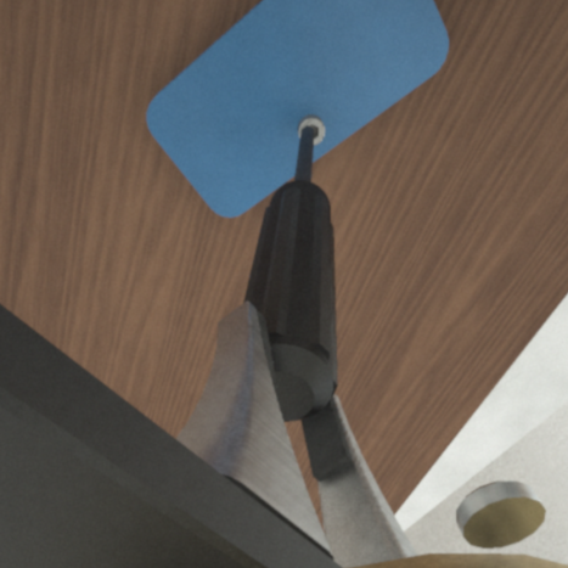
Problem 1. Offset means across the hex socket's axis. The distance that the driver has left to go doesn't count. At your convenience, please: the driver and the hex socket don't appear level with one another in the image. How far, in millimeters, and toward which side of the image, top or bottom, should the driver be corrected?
Toward the bottom, 1 mm
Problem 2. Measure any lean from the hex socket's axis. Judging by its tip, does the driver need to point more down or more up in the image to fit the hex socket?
down
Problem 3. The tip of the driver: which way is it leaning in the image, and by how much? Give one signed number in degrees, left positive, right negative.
-7°
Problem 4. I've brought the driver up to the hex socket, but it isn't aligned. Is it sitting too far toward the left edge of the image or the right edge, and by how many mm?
The left edge, 2 mm
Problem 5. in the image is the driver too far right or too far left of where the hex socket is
too far left
